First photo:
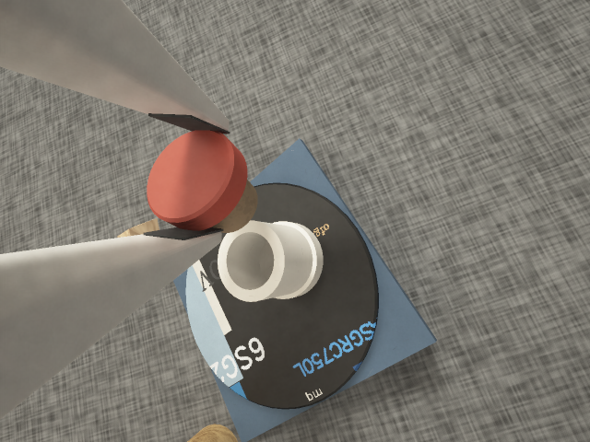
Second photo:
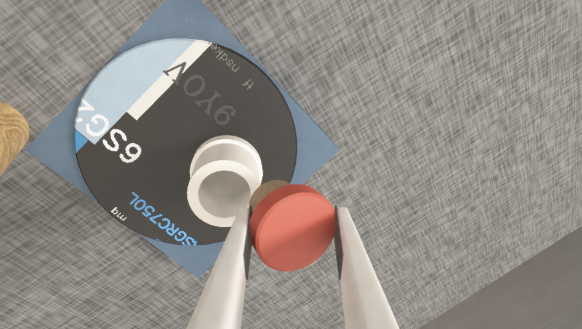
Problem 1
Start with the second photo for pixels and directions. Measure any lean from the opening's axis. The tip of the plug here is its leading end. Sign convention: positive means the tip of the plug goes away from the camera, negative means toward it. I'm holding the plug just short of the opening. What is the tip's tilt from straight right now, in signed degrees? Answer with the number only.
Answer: -2

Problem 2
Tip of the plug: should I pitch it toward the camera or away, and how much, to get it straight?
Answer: Away, 2°

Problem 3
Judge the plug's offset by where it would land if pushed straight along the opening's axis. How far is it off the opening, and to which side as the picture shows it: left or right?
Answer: 21 mm to the right

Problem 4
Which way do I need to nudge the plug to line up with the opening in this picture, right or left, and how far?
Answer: Left, 21 mm

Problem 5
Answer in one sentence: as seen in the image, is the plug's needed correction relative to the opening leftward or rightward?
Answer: Its needed correction is leftward.

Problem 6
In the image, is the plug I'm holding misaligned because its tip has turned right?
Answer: No

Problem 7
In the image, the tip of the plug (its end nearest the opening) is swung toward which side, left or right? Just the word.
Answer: left

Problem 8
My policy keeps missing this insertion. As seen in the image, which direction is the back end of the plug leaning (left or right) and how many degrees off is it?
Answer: Right, 16 degrees

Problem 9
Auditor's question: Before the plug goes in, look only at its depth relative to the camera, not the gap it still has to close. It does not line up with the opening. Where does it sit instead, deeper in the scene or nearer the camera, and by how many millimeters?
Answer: Nearer the camera, 1 mm

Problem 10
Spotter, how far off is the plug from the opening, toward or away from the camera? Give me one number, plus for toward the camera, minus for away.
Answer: +1 mm

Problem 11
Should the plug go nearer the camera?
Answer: No
